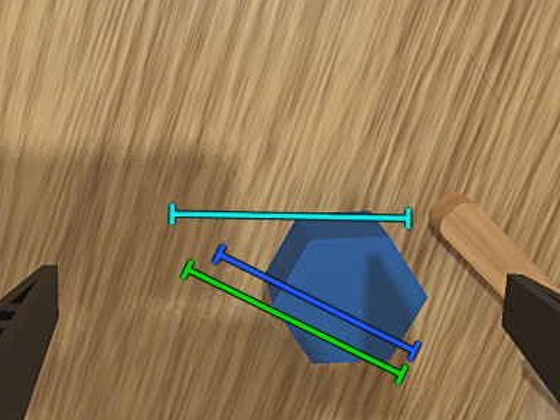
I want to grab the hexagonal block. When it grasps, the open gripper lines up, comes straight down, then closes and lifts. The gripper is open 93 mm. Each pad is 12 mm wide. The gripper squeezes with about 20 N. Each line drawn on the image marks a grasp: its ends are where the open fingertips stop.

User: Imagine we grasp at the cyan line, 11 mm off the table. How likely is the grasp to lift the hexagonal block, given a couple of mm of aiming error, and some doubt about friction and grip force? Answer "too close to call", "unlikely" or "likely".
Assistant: unlikely
